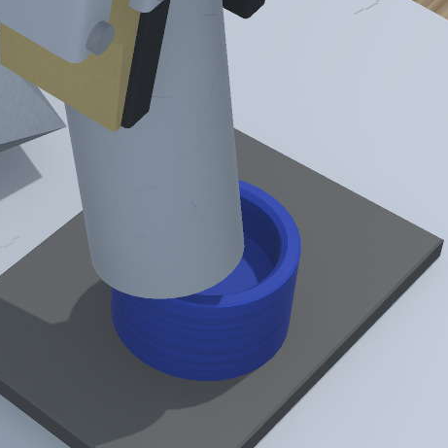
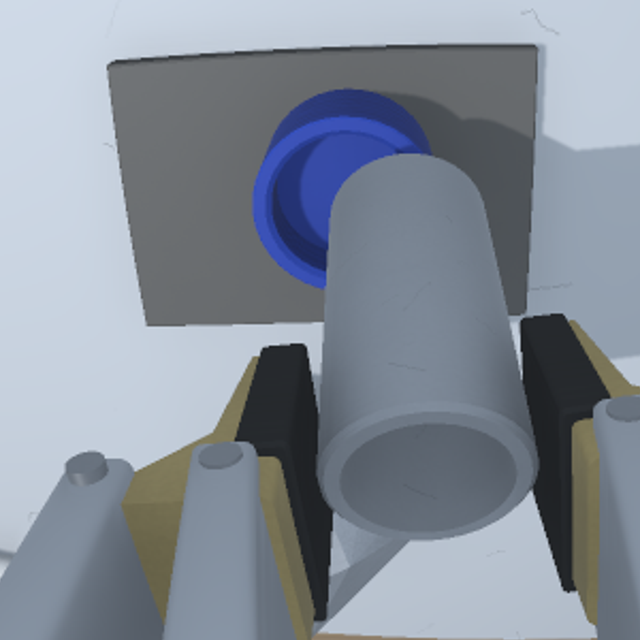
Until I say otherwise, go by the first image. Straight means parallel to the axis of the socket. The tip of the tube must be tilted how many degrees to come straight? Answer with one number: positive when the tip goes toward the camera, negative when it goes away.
-6°

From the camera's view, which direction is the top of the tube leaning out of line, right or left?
Left

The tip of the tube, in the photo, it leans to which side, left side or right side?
right

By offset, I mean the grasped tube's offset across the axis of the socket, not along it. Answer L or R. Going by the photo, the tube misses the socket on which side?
L

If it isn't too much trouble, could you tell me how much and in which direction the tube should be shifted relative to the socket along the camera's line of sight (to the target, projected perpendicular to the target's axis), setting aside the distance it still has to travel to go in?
9 mm away from the camera

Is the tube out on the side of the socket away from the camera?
No

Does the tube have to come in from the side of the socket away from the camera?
No
